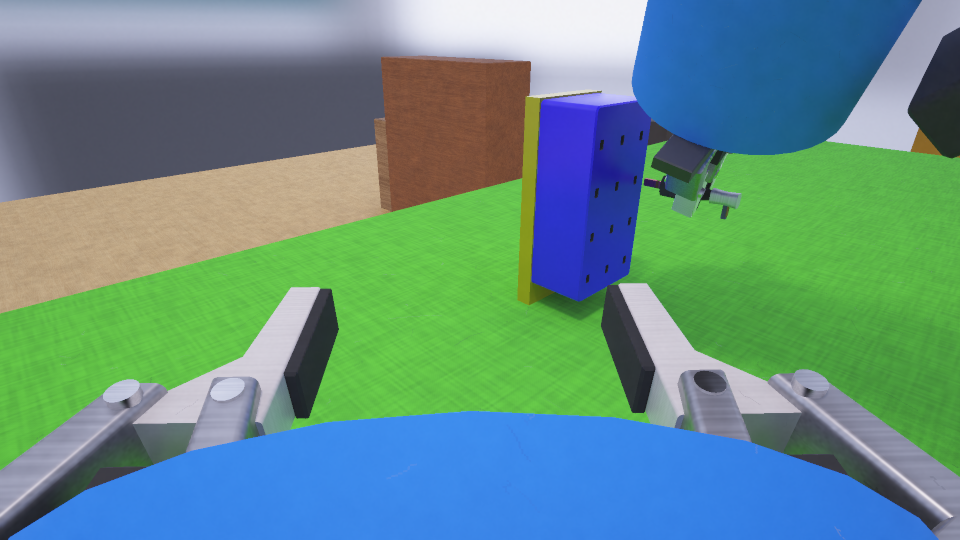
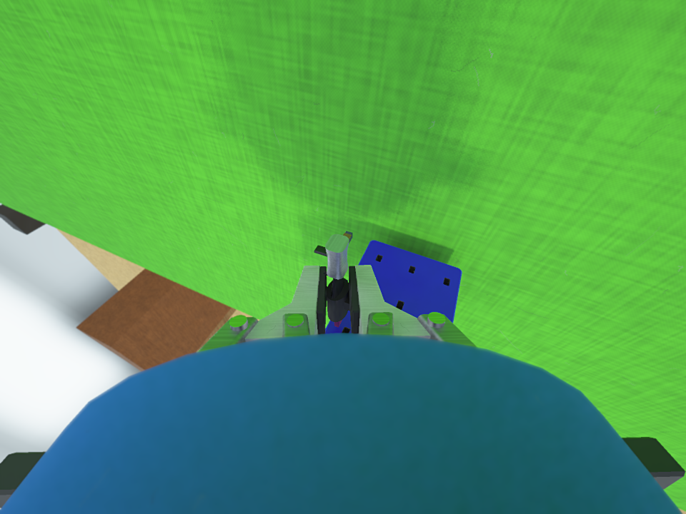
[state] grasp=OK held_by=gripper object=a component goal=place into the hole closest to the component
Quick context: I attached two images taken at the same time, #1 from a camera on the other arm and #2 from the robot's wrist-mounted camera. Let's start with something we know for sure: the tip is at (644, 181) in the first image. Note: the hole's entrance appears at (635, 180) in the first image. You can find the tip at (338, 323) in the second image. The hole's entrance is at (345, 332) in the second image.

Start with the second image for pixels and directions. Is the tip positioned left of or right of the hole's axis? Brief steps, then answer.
Tip at (338, 323), hole at (345, 332)
Gap along the axis ≈ 3.6 mm
Pushed straight in, it lands at (337, 326)
Its miss has a component of 8.2 px left
Scale that way ≈ 2.25 px/mm
Offset = 8.2 / 2.25 = 3.6 mm
So: left

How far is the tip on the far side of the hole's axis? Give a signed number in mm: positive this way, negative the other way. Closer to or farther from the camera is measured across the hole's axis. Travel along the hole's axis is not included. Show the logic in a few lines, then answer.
The second image: tip at (338, 323), hole at (345, 332)
The first image: tip at (644, 181), hole at (635, 180)
Let g be the gap along the axis, d the offset away from the second image's camera, and s the offset to the right in the second image
s ≈ -3.6 mm
In the second image it looks 3.4 mm out along the axis: 0.43 g + 0.9 d + 0.03 s = 3.4
In the first image it looks 5.1 mm out along the axis: 0.89 g + 0.26 d - 0.38 s = 5.1
Solving: g = 3.6 mm, d = 2.2 mm
So: 2.2

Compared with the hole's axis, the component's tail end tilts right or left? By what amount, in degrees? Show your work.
Tip at (338, 323)
30 mm back along its center line: (337, 281)
If it were straight, that would be at (341, 283)
The difference has a component of 3.9 px left
At about 2.82 px/mm, that's 3.9 / 2.82 = 1.4 mm
Its tail end leans asin(1.4 / 30) = 3° that way, so its tip points right
So: left, 3°

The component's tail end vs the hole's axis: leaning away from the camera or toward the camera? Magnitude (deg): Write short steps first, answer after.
If it were straight, the component would be seen about 27° from end-on
It's seen about 29° from end-on
Its tail end leans 29 - 27 = 2° away from the camera, so its tip points toward the camera
So: away, 2°

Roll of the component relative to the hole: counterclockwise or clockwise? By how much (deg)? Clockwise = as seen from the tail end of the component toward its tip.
Unclear from this view: somewhere between 18° clockwise and 11° counterclockwise. A closer look or another angle would help.
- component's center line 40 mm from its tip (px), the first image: (719, 197)
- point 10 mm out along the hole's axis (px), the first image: (651, 183)
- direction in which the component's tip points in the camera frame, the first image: [-0.74, -0.30, 0.61]
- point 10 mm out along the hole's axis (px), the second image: (346, 321)
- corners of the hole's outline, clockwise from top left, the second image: (344, 326), (350, 329), (346, 337), (340, 335)
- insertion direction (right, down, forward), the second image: [-0.05, 0.65, 0.76]
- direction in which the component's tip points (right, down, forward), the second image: [-0.01, 0.67, 0.74]
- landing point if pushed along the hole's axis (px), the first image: (638, 180)
